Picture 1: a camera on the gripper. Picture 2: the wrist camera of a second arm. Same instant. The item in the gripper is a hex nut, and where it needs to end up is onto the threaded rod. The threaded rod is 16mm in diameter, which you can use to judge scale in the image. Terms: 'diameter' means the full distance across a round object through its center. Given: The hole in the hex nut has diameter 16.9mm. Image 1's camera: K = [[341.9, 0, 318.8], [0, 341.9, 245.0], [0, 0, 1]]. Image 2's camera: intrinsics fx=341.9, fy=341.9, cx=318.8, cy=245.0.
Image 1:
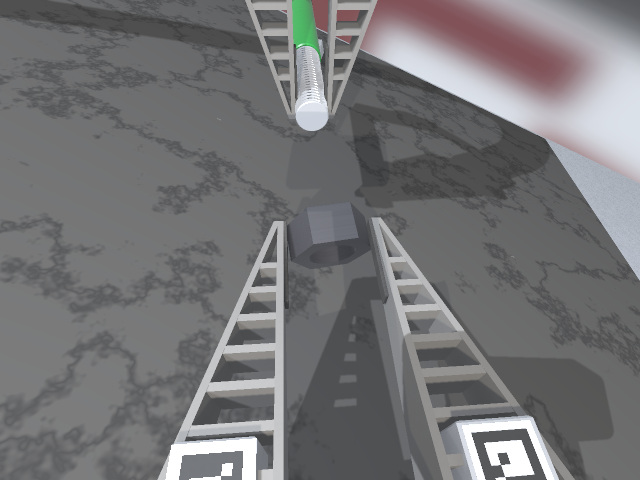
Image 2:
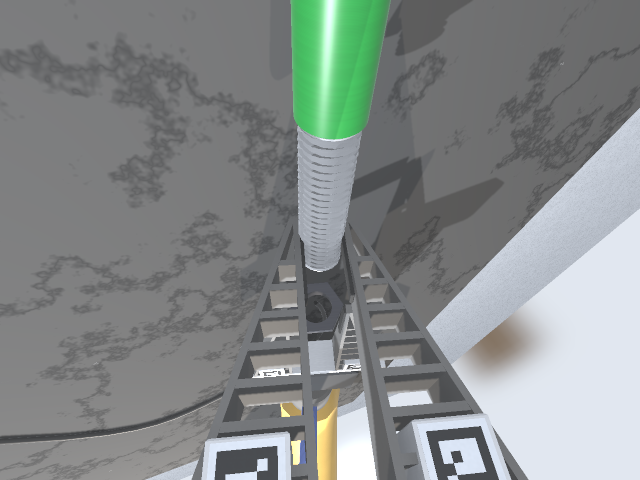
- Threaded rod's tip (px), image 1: (312, 117)
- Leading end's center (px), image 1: (325, 220)
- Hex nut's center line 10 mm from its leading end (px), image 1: (330, 245)
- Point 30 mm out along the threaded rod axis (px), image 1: (316, 157)
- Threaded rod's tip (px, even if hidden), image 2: (319, 254)
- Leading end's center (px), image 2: (316, 306)
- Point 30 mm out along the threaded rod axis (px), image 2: (316, 289)
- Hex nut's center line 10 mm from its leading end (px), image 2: (317, 308)
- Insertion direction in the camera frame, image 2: [0.04, -0.56, -0.83]
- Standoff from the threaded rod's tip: 61 mm
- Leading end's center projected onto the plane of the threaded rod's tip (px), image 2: (321, 242)
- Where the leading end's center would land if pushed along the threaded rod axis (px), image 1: (314, 126)

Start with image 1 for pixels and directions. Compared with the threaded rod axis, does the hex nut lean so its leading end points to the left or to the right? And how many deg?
Left, 5°

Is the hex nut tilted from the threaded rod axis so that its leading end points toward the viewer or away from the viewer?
Toward

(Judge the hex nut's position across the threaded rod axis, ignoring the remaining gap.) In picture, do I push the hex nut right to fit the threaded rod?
No

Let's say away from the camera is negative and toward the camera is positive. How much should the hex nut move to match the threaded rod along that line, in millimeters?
+5 mm

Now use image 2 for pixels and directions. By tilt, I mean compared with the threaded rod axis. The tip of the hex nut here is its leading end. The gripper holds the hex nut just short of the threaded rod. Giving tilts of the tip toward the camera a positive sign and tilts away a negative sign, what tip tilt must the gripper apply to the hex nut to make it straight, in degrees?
-18°

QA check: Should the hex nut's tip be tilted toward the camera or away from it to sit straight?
The tip should be tilted 18° away from the camera.

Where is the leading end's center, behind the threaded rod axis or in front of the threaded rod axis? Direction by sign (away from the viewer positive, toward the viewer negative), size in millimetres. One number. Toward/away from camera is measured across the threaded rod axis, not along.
5

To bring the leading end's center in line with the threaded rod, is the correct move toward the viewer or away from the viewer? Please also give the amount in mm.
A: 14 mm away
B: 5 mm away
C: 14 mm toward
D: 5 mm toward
D
